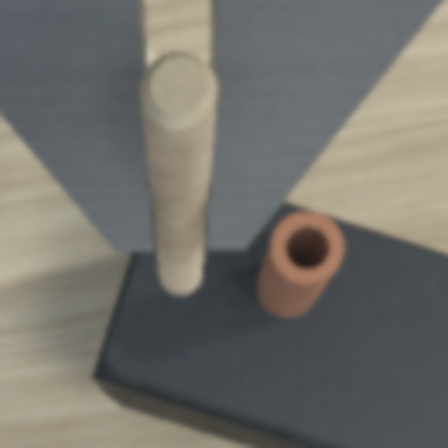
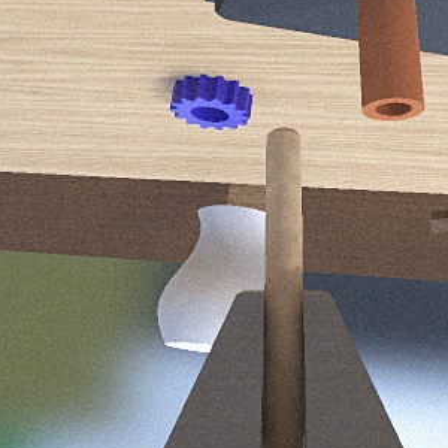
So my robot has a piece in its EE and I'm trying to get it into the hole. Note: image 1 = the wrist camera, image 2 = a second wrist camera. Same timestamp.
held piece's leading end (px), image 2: [283, 132]
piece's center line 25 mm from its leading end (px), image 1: [180, 216]

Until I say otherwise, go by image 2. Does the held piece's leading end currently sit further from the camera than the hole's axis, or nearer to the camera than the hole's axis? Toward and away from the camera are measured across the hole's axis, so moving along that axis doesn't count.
further
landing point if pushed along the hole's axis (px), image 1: [180, 279]
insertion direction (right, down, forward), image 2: [0.00, -0.91, 0.41]
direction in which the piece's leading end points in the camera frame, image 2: [0.00, -0.91, 0.41]
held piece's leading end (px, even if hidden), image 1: [180, 275]
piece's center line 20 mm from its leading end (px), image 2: [283, 262]
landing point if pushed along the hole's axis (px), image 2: [283, 118]
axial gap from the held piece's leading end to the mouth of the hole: 2.2 mm
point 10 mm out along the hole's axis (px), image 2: [397, 173]

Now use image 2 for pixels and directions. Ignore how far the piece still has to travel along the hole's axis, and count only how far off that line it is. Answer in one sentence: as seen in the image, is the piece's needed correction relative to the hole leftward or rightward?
Its needed correction is rightward.

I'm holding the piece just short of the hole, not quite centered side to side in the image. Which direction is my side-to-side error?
Leftward.
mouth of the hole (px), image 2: [393, 109]
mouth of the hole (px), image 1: [307, 247]
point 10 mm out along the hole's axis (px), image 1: [318, 225]
